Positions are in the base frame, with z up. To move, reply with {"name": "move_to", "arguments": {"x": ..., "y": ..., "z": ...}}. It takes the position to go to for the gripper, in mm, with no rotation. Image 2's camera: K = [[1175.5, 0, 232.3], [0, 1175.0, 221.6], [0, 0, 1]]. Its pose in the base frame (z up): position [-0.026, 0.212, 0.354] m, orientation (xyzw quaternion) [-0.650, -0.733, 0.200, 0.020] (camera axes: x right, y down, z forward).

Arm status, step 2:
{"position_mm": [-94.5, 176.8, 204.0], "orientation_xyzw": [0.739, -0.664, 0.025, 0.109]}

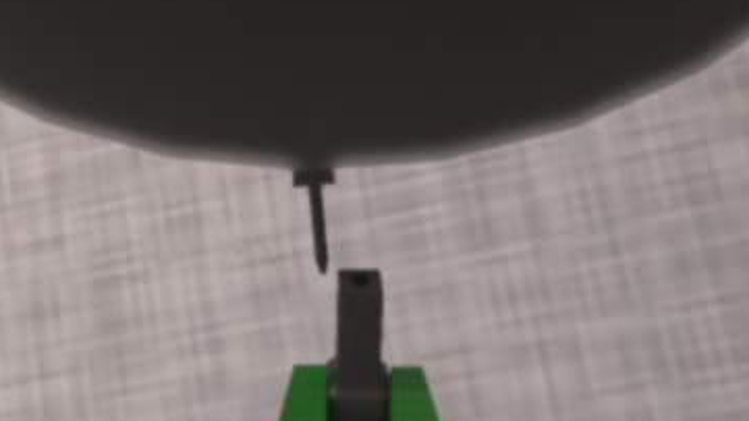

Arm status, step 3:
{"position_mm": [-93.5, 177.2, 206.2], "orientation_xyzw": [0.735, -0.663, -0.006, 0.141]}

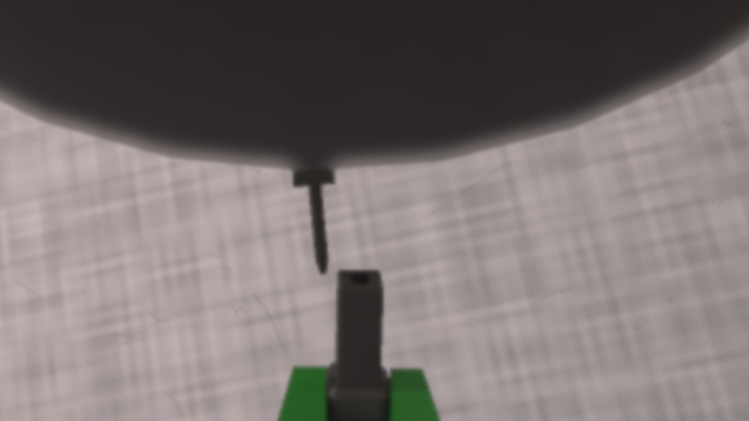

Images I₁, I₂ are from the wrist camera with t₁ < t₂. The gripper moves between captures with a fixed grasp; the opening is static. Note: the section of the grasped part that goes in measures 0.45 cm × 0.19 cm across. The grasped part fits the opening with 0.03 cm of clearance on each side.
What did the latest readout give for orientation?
[0.735, -0.663, -0.006, 0.141]
